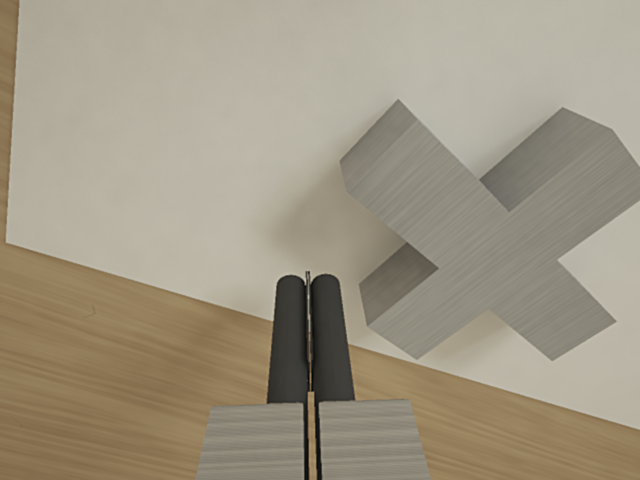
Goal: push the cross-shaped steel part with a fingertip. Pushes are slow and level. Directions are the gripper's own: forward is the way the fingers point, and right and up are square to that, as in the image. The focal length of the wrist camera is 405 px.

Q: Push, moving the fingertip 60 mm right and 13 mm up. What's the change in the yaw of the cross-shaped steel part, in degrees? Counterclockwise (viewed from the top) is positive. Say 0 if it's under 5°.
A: 0

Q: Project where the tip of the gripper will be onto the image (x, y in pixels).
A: [497, 247]

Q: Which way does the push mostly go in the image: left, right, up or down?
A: right

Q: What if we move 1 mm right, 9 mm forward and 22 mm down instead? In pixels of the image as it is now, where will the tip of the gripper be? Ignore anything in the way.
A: [311, 315]

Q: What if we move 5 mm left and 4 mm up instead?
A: [292, 276]
